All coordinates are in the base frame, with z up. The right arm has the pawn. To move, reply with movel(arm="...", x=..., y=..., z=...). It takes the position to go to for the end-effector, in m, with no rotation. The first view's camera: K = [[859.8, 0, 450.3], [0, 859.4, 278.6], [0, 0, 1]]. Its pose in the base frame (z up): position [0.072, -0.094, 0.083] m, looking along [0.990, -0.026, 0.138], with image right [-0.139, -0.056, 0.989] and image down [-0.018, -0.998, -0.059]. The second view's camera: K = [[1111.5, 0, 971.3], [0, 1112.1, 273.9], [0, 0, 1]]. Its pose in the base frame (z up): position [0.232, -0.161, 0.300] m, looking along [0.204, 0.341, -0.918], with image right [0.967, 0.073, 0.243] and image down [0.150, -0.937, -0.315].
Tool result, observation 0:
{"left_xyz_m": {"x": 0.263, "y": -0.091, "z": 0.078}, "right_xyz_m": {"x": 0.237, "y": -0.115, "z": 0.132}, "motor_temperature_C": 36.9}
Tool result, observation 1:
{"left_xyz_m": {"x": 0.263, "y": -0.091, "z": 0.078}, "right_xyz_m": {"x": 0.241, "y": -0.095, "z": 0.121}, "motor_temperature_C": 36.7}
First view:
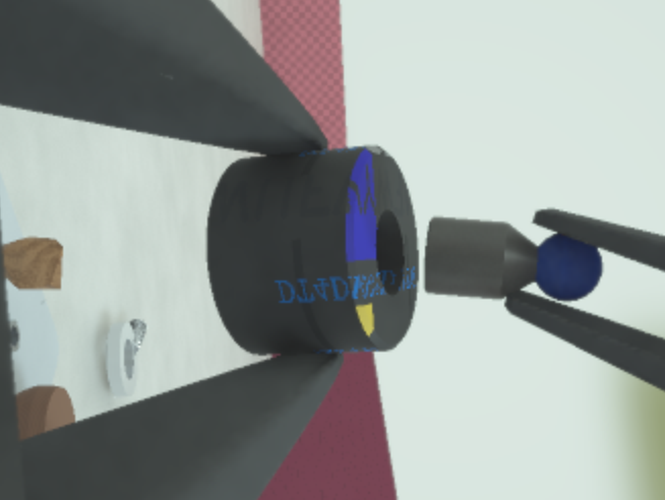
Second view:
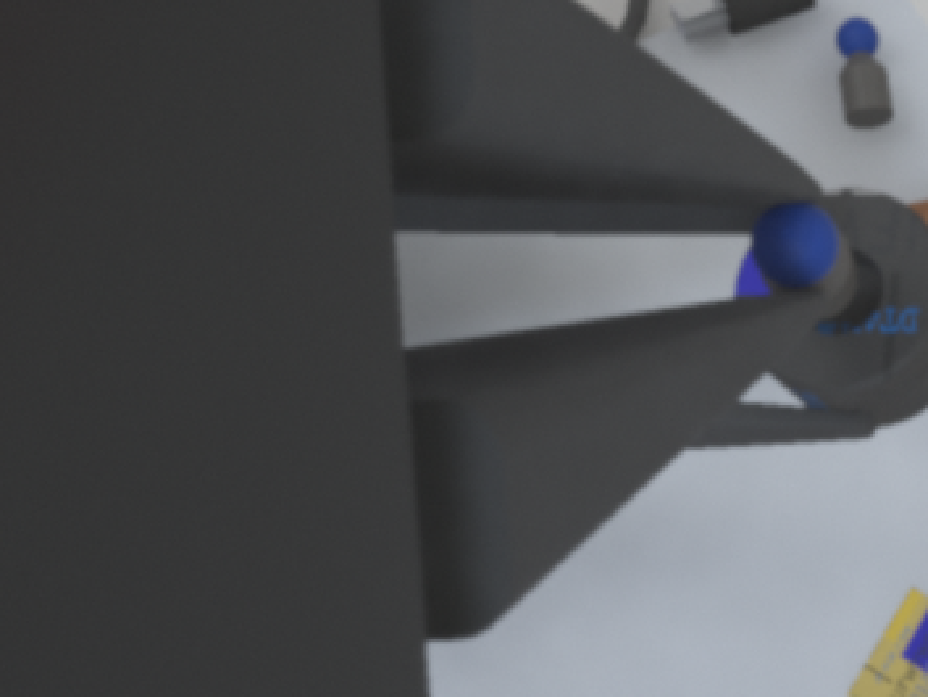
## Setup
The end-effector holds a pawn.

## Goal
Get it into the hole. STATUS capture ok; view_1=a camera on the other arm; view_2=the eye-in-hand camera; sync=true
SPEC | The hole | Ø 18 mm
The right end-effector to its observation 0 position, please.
movel(arm="right", x=0.237, y=-0.115, z=0.132)
